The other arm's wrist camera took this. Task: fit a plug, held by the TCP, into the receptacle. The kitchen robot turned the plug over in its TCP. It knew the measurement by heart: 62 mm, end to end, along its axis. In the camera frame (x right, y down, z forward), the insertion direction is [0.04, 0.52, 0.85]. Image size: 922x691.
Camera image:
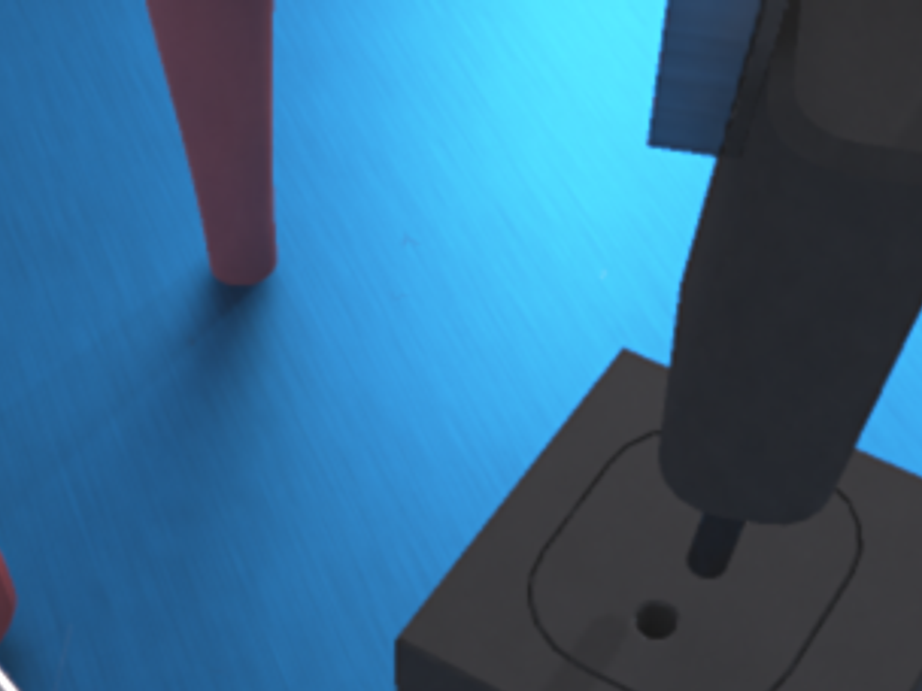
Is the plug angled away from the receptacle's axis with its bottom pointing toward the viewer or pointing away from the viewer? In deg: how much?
away, 3 degrees
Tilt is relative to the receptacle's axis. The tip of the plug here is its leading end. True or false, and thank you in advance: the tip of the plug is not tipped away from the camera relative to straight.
False
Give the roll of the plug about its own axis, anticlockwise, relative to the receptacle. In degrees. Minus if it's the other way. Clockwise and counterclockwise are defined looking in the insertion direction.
23
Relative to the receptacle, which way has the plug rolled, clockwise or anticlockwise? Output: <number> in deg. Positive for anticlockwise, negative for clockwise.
23
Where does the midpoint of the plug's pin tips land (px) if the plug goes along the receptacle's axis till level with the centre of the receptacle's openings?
(696, 563)
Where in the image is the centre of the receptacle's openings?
(695, 562)
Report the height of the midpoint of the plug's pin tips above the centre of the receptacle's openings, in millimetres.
12.8 mm
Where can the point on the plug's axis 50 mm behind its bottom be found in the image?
(848, 126)
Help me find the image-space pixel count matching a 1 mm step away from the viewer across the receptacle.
6.9
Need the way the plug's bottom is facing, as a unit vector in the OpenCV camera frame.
[-0.02, 0.46, 0.89]
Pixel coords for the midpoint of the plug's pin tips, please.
(713, 491)
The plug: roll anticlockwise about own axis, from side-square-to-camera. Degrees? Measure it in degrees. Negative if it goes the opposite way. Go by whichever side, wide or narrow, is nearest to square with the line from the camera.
11
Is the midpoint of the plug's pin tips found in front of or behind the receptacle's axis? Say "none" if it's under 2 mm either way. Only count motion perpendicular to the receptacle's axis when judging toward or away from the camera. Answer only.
none
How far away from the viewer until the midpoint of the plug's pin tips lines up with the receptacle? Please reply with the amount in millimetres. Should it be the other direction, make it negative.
0.0
